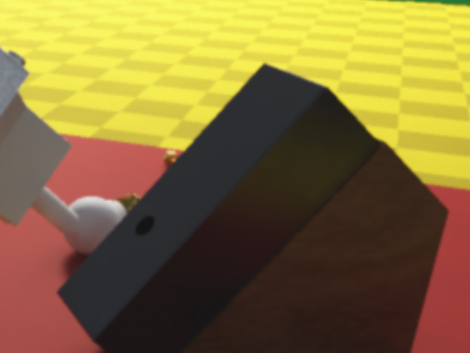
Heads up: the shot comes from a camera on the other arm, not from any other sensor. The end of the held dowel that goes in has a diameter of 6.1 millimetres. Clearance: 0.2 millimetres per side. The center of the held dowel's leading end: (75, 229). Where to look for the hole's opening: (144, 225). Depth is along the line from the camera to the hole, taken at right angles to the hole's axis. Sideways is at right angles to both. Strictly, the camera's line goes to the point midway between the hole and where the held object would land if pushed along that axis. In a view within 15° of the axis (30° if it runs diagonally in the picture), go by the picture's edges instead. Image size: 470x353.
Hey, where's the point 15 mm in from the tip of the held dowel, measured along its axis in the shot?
(43, 201)

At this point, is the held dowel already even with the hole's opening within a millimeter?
No

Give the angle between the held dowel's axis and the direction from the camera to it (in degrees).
45 degrees

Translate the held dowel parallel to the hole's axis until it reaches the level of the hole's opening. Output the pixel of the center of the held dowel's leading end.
(118, 263)

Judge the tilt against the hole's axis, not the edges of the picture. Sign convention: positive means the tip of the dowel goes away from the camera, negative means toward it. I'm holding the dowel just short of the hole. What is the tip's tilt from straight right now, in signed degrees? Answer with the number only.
14

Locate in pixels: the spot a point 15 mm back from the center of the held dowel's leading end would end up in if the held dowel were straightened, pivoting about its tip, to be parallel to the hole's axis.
(36, 198)

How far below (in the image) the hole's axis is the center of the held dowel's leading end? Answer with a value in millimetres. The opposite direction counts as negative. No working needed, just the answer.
12.3

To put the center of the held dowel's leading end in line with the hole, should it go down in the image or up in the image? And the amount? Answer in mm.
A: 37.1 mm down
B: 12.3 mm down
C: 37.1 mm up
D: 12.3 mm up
D

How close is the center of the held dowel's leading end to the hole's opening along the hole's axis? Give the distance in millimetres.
17.2 mm
